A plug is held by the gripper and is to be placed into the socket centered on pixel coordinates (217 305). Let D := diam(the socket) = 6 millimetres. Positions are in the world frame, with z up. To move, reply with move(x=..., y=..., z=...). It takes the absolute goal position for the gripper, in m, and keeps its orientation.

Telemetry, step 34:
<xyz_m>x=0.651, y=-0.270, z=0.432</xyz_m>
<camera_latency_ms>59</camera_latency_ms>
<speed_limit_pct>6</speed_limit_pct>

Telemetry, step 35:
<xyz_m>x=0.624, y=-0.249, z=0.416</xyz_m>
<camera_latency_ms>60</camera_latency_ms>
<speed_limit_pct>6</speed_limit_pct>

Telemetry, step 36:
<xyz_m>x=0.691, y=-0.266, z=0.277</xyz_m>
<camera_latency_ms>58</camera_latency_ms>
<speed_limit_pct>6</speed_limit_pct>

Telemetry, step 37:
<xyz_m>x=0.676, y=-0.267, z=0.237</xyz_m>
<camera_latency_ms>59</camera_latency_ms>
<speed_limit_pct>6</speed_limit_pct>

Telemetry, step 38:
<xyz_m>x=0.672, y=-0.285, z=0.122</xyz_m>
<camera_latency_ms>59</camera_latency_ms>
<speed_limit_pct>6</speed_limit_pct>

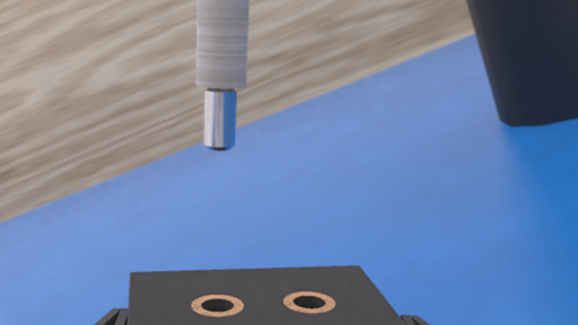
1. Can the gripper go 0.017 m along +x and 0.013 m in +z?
move(x=0.689, y=-0.285, z=0.135)

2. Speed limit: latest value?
6%

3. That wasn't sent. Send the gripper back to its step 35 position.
move(x=0.624, y=-0.249, z=0.416)
